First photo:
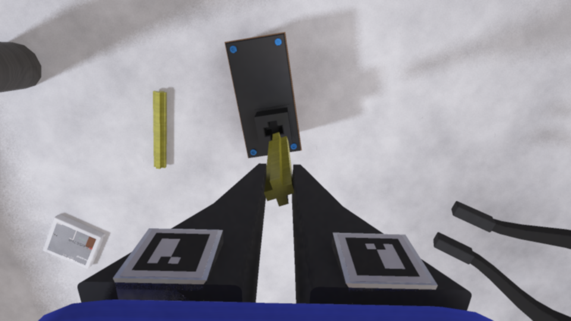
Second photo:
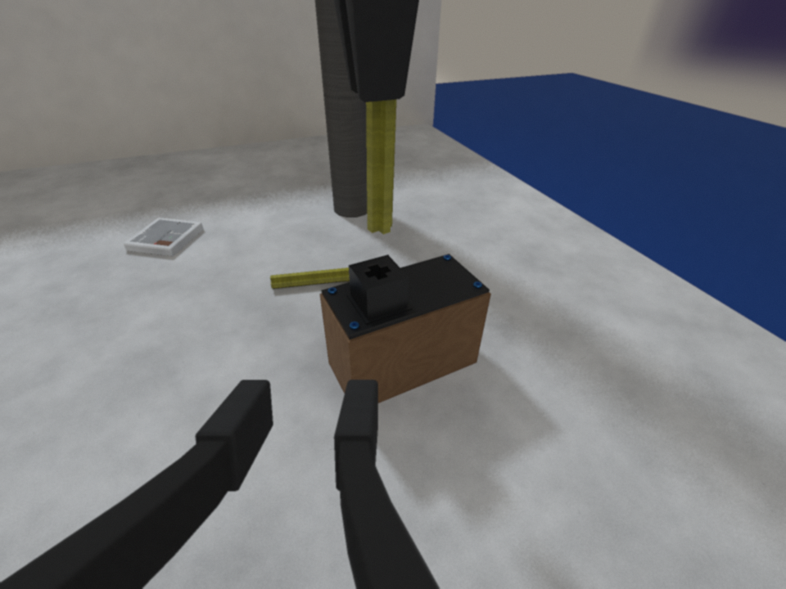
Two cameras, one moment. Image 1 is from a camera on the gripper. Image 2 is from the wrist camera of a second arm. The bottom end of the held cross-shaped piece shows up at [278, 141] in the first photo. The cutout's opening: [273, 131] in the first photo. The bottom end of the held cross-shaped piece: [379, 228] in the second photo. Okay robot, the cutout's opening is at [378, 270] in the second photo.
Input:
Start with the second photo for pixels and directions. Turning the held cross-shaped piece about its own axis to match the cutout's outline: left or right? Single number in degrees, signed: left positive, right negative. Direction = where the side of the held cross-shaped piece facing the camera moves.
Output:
9
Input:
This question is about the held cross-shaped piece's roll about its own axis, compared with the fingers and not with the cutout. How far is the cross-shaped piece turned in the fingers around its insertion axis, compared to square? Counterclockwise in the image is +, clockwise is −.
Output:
19°
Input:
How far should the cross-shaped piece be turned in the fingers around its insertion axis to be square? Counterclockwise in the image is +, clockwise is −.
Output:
-19°
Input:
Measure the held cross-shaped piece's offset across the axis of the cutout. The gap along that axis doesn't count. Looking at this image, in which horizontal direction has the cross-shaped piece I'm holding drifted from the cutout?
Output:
To the right.
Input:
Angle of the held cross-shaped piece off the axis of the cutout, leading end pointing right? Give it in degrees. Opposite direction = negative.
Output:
-1
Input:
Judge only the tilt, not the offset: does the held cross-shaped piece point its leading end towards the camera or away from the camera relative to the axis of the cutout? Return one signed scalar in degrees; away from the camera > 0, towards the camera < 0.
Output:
1
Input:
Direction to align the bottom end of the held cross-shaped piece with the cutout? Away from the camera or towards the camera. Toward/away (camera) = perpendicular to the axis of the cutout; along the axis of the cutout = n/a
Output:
Away
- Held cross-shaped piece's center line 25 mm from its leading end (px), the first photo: [278, 152]
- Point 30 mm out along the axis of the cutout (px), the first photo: [272, 141]
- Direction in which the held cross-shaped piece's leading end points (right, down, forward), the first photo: [-0.02, -0.32, 0.95]
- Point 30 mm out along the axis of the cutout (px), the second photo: [377, 223]
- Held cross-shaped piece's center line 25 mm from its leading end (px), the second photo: [380, 181]
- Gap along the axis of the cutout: 29.6 mm
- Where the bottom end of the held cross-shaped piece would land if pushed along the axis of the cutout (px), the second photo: [380, 275]
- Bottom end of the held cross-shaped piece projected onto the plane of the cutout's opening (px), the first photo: [279, 130]
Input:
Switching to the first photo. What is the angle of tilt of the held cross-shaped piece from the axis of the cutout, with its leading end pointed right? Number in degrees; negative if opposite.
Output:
-1
